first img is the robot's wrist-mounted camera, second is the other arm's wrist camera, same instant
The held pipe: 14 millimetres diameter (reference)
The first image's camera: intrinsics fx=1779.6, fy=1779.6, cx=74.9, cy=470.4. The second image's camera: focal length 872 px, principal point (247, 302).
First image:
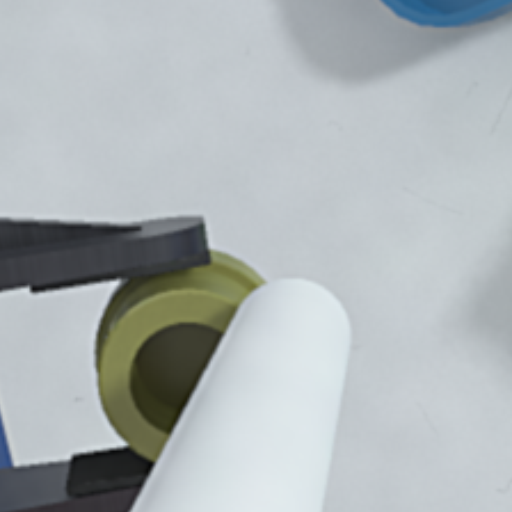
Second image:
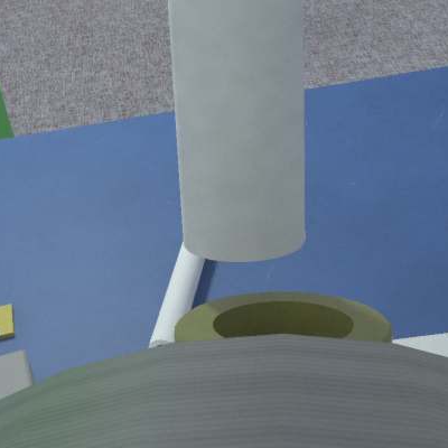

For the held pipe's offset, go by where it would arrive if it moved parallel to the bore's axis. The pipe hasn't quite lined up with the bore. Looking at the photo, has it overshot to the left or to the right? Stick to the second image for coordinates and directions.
It has overshot to the left.

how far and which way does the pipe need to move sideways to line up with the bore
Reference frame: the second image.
4 mm right

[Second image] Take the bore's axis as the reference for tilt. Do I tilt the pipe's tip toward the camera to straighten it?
Yes.

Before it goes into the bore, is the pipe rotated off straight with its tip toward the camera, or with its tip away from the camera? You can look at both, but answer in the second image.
It's rotated with its tip away from the camera.

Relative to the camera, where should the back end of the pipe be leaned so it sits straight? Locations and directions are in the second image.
Away from the camera

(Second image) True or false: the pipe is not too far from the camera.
False
